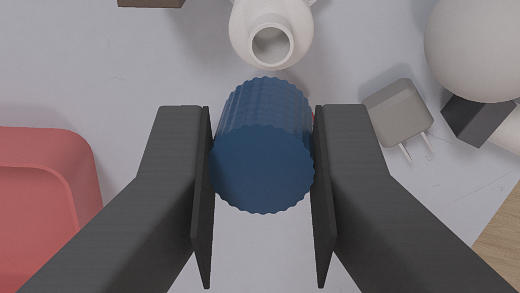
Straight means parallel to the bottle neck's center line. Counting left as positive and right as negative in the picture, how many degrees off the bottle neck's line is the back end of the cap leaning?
3°
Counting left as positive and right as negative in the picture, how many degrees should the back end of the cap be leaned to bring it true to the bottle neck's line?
-3°
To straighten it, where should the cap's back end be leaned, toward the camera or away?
It should be leaned away from the camera.
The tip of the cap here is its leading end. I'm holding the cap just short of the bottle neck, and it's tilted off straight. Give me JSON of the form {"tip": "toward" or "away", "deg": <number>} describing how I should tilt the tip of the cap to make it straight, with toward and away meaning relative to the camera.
{"tip": "toward", "deg": 2}
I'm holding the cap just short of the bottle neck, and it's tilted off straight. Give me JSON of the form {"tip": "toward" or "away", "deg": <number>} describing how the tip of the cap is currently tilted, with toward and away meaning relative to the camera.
{"tip": "away", "deg": 2}
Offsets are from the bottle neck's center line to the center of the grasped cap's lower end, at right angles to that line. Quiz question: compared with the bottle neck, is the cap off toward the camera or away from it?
Away from it
